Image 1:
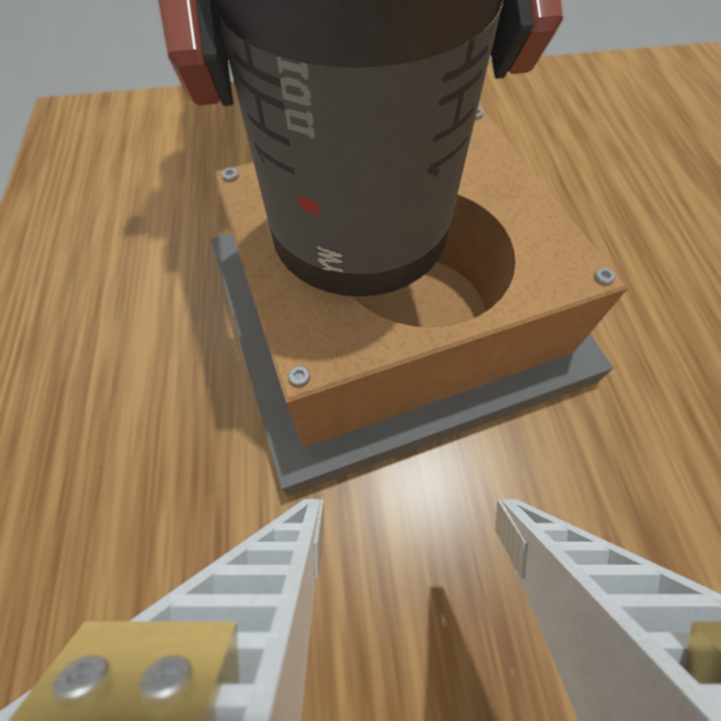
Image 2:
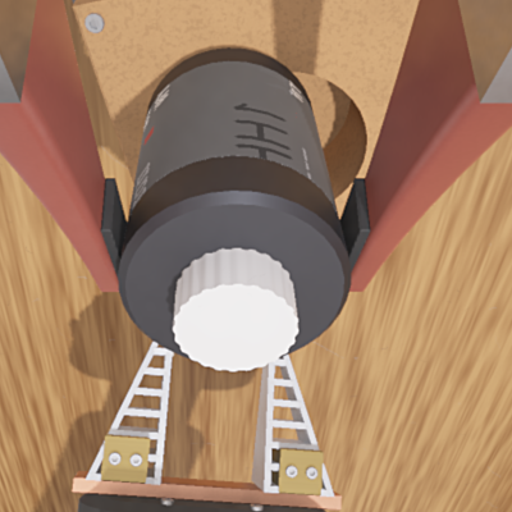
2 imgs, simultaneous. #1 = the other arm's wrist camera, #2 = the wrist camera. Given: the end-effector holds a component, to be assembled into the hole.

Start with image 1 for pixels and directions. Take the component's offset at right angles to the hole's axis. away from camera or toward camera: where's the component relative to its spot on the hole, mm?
away from camera, 5 mm

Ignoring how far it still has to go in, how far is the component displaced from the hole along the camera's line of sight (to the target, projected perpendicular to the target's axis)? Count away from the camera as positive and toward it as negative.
+5 mm
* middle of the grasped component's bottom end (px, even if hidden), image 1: [359, 229]
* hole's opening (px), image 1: [423, 251]
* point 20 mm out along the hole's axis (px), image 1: [432, 202]
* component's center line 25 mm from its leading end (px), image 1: [359, 163]
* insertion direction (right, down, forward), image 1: [0.01, 0.47, 0.88]
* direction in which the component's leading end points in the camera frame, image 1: [0.01, 0.47, 0.88]
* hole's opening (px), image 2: [283, 151]
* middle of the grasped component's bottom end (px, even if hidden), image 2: [229, 127]
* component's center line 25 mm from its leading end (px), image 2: [230, 166]
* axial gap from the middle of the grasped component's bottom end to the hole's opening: 2 mm
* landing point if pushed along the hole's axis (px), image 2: [229, 124]
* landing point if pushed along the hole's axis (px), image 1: [359, 234]

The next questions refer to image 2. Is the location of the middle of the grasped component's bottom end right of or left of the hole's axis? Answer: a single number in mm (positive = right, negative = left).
-18

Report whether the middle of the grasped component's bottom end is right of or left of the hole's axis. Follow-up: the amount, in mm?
left, 18 mm
